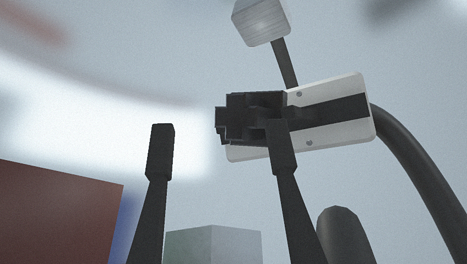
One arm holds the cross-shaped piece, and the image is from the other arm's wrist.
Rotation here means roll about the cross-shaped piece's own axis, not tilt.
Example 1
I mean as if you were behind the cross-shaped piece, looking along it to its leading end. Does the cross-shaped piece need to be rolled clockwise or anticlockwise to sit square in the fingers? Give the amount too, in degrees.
13° clockwise
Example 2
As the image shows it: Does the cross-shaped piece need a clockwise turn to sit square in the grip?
no
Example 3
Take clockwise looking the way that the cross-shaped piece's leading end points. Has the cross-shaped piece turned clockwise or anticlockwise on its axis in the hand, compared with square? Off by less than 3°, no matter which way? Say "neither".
anticlockwise
